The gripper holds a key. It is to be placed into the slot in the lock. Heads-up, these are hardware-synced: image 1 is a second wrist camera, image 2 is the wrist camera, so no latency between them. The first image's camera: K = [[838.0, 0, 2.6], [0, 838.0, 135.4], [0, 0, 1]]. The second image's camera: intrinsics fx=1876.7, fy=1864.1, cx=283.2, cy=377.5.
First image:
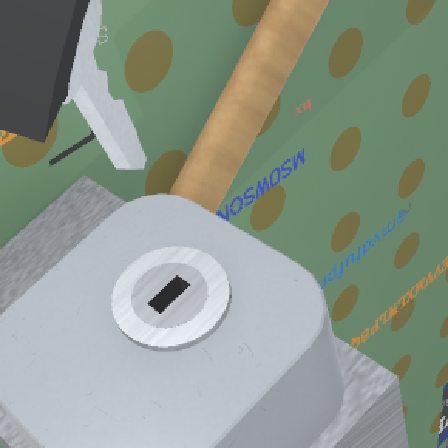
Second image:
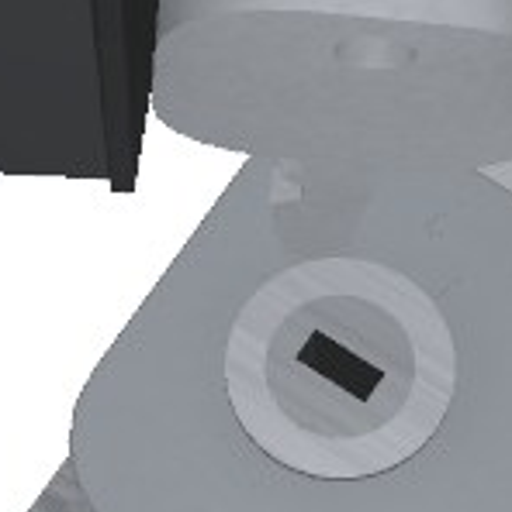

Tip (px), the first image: [137, 164]
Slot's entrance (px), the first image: [168, 294]
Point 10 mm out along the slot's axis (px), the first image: [152, 255]
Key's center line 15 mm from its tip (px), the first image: [95, 93]
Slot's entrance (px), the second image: [340, 365]
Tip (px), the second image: [298, 237]
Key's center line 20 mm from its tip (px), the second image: [333, 140]
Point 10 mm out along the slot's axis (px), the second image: [343, 330]
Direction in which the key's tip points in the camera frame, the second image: [-0.09, 0.20, 0.97]
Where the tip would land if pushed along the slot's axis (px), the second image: [297, 346]
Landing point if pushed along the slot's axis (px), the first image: [182, 276]
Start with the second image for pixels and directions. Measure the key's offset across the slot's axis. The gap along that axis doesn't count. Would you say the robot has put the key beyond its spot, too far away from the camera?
Yes
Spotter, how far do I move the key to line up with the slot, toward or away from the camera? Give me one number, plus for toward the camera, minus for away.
+1.4 mm
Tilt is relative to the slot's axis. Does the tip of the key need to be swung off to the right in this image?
Yes.
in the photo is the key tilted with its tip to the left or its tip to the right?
left
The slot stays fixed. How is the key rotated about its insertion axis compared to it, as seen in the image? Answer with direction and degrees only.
counterclockwise 30 degrees
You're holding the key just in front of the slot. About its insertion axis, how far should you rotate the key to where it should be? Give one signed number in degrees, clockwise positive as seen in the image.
+30°
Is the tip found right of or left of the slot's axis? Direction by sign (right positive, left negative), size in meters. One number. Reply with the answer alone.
-0.0035
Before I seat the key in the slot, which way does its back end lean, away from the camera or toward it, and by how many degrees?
Toward the camera, by 3 degrees.
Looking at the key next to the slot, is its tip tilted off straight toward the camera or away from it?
Its tip is tilted off away from the camera.
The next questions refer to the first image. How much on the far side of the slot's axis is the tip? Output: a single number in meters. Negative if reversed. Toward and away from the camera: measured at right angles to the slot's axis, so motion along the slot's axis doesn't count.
0.0022
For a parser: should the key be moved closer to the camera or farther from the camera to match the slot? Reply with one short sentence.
It should be moved closer to the camera.
